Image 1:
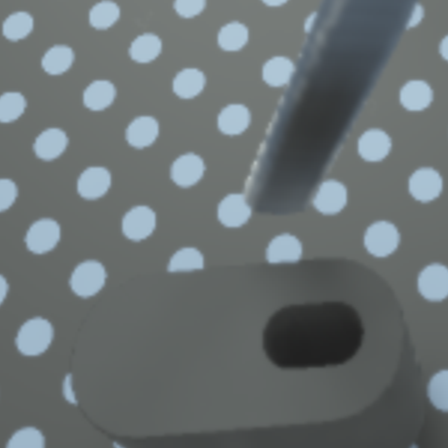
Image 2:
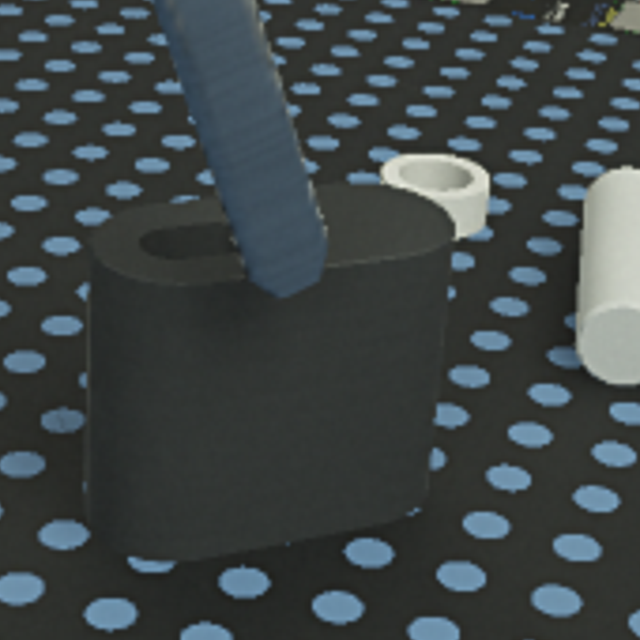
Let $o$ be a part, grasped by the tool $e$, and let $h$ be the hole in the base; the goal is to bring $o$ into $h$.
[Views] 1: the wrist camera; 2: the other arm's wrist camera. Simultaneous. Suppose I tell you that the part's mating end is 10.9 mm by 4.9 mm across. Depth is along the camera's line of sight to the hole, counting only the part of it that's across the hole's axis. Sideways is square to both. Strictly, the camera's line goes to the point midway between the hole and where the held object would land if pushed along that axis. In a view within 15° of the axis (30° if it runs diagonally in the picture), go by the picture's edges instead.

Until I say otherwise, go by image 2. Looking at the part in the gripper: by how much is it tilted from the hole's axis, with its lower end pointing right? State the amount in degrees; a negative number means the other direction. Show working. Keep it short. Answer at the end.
Lower end at (295, 284)
30 mm back along its center line: (227, 72)
If it were straight, that would be at (311, 49)
The difference has a component of 82.4 px left
At about 8.92 px/mm, that's 82.4 / 8.92 = 9.2 mm
Its top leans asin(9.2 / 30) = 18° that way, so its lower end points right
=> 18
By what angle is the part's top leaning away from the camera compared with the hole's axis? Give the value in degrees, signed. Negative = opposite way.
-8
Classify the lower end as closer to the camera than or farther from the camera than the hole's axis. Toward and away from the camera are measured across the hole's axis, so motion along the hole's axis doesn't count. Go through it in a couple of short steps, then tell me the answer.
Image 2: lower end at (295, 284), hole at (196, 240)
Image 1: lower end at (273, 204), hole at (313, 334)
Let g be the gap along the axis, d the offset away from image 2's camera, and s the offset to the right in image 2
s ≈ 12.5 mm
In image 2 it looks -4.8 mm out along the axis: 0.9 g + 0.44 d - 0.01 s = -4.8
In image 1 it looks 4.2 mm across the axis (right is positive): -0.78 d - 0.62 s = 4.2
Solving: g = 2.3 mm, d = -15.3 mm
=> Closer
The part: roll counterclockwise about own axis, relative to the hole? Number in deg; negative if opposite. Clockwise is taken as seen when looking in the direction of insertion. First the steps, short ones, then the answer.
Across its lower end, its midline runs from (271, 296) to (319, 273)
Matched to the hole, that would run from (271, 296) to (319, 273)
So it's rolled about 0°
=> 0
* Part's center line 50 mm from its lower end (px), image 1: (343, 58)
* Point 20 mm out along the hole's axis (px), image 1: (291, 295)
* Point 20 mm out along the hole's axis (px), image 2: (202, 94)
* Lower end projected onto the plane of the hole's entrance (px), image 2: (294, 302)
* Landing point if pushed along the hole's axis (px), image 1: (276, 210)
